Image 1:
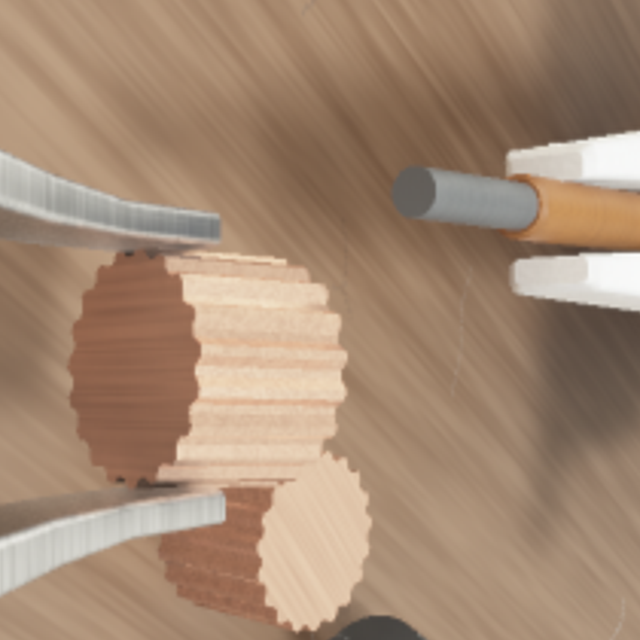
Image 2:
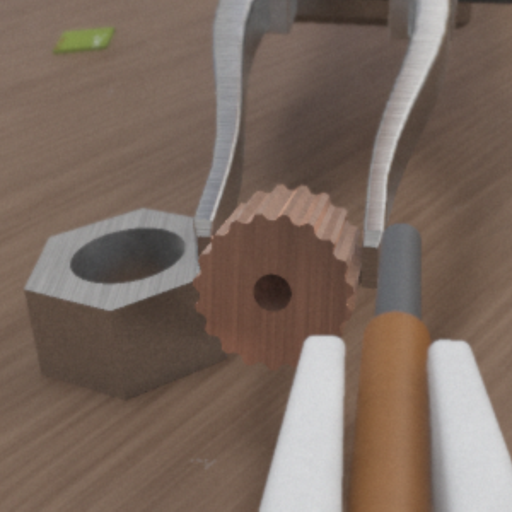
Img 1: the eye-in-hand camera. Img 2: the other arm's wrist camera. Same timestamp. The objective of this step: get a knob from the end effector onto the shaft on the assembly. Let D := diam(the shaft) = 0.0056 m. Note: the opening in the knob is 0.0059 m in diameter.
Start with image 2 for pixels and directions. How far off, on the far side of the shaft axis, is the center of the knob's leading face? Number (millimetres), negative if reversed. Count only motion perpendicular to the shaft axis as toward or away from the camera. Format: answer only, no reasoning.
16.6
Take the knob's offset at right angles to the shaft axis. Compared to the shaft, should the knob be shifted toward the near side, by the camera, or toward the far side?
Toward the near side, 16.6 mm.
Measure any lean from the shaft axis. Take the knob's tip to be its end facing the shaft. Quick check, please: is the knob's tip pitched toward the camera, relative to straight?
Yes
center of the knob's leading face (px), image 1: [271, 372]
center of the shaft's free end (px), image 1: [413, 192]
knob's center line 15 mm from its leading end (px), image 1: [159, 368]
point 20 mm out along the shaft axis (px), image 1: [300, 176]
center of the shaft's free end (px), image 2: [401, 241]
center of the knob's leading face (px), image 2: [272, 292]
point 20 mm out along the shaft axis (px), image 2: [404, 176]
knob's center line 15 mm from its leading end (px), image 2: [288, 261]
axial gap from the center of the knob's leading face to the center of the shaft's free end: 6.7 mm
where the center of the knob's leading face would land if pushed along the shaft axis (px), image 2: [265, 318]
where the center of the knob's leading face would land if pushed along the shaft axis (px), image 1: [308, 371]
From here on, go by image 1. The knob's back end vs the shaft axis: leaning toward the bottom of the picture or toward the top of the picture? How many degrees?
up, 1.1°
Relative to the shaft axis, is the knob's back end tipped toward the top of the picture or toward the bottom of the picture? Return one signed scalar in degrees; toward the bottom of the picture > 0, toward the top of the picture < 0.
-1.1
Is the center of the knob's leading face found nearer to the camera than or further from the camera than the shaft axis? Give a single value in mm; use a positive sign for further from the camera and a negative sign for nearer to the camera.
12.6
